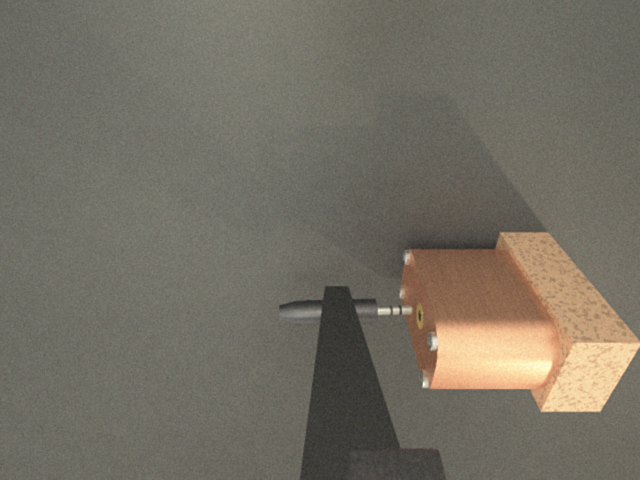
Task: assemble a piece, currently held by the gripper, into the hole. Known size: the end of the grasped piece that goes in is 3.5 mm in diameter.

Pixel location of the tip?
[411, 309]
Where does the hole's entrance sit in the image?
[419, 316]
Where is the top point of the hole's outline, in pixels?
[419, 310]
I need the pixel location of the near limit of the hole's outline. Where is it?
[421, 316]
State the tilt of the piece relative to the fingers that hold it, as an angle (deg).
88
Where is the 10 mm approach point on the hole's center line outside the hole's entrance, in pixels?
[393, 315]
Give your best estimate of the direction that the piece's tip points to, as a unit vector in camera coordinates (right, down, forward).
[1.00, -0.02, 0.03]
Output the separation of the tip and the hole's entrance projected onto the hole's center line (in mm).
2
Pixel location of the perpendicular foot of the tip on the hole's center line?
[413, 316]
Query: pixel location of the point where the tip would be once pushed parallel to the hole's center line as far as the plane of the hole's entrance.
[417, 309]
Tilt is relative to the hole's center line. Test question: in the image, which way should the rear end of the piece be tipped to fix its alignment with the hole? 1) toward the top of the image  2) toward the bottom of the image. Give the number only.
1
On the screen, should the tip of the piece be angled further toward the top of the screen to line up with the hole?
No
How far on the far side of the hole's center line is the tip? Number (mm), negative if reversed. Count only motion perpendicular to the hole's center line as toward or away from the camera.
3
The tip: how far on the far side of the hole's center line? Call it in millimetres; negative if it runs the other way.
3
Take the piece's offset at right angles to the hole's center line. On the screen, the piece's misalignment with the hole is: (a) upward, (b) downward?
(a) upward
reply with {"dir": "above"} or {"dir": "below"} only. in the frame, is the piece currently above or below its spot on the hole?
{"dir": "above"}
